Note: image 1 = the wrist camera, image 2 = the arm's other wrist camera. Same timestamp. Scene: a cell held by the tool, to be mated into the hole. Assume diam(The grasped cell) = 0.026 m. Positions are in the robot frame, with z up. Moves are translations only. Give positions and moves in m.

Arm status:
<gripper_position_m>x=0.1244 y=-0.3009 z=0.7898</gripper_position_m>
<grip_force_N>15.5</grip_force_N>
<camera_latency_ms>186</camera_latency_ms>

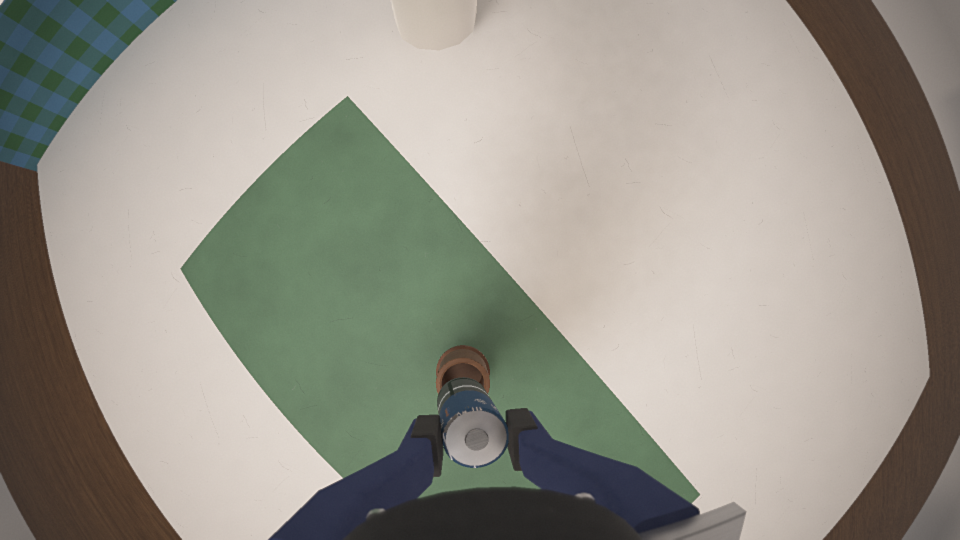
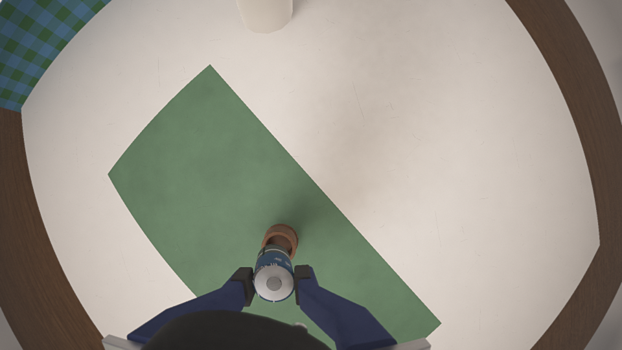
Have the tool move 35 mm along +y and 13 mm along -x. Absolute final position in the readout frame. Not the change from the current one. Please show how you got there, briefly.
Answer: Now at x=0.1244 y=-0.3009 z=0.7898
Move by x=-0.0130 y=0.0350 z=0.0000
x: 0.1244 - 0.0130 = 0.1114
y: -0.3009 + 0.0350 = -0.2659
z: 0.7898 + 0.0000 = 0.7898
So: x=0.1114 y=-0.2659 z=0.7898
